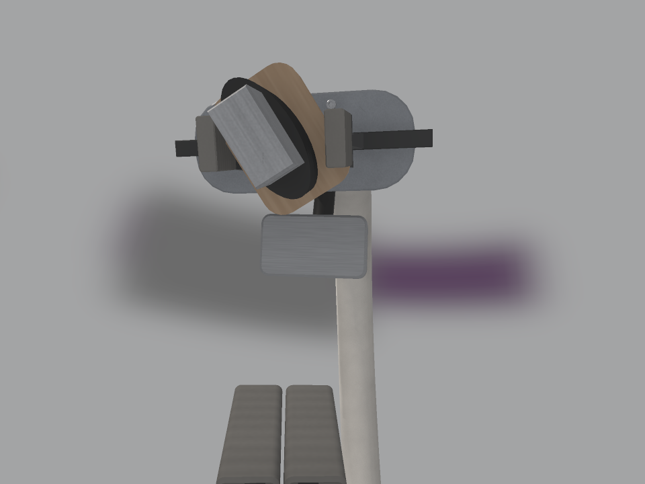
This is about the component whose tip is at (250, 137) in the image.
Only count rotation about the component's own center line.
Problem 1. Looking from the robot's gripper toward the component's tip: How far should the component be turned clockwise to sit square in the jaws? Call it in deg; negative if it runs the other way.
-29.7
